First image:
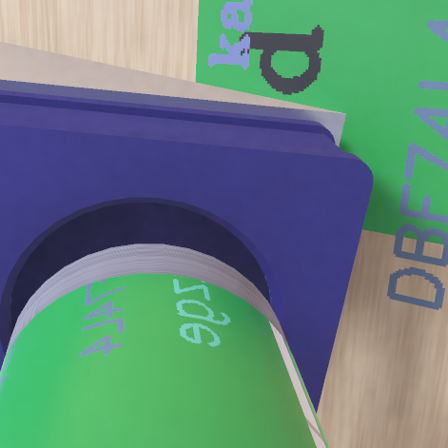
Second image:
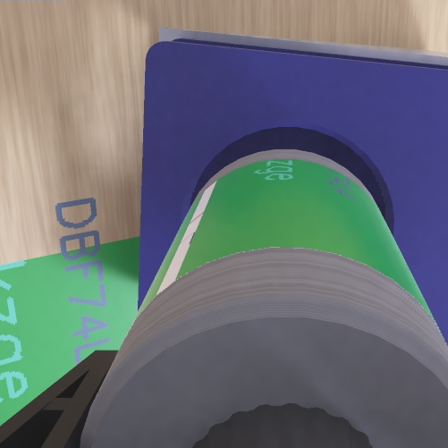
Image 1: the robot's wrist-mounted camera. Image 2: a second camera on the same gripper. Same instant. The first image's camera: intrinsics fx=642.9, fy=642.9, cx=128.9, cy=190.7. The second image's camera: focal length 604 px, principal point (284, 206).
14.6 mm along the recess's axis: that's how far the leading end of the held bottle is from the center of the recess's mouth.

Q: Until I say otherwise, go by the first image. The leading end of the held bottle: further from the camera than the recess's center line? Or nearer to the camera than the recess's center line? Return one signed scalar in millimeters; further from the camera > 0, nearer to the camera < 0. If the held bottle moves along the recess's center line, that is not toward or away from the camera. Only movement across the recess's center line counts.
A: -1

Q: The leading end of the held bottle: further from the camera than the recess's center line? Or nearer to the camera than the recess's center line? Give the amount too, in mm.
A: Nearer, 1 mm

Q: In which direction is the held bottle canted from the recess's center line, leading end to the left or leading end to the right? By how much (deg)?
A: 0°

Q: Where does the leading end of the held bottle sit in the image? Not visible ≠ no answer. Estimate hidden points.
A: (146, 363)

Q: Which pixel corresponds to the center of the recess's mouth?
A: (141, 329)

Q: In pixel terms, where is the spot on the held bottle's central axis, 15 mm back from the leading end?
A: (148, 410)

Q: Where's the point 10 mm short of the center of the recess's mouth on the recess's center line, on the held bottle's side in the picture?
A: (141, 354)

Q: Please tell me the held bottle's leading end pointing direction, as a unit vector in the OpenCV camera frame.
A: [0.00, -0.35, 0.94]

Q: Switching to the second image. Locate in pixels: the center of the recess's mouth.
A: (287, 227)

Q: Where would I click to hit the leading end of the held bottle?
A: (284, 246)

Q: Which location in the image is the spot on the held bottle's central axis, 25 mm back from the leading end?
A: (284, 281)

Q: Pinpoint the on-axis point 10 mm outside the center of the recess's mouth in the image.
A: (287, 238)

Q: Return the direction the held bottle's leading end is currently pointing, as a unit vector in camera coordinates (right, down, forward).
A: [0.00, -0.30, 0.96]

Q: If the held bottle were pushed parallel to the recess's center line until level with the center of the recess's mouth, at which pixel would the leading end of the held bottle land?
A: (284, 230)

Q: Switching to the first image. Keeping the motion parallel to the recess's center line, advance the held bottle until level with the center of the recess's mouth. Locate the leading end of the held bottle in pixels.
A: (145, 326)
